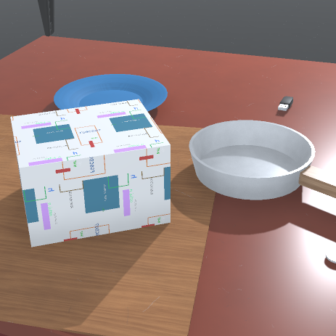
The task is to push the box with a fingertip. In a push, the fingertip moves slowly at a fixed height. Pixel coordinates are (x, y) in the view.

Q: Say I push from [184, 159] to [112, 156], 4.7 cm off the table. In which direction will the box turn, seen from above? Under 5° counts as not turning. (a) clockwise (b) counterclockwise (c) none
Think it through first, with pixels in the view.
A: In the view, it goes mostly left.
The center of mass is at [88, 168].
The push's line passes above the center of mass.
Pushing left, above the center of mass, turns it counterclockwise.
Answer: b
